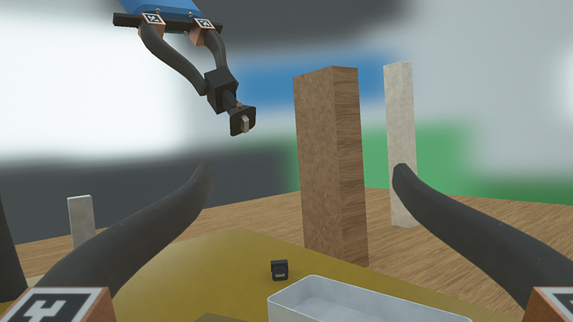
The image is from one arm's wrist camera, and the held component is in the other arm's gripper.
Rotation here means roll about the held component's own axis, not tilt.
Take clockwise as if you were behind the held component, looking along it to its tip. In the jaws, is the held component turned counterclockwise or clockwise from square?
clockwise

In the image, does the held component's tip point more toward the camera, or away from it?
toward

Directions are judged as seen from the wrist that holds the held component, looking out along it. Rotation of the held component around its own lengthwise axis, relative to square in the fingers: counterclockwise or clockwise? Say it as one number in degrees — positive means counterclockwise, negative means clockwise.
-22

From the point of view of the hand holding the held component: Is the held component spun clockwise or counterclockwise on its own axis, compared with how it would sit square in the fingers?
clockwise

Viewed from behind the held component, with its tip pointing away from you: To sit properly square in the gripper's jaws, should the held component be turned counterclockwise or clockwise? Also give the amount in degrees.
22° counterclockwise
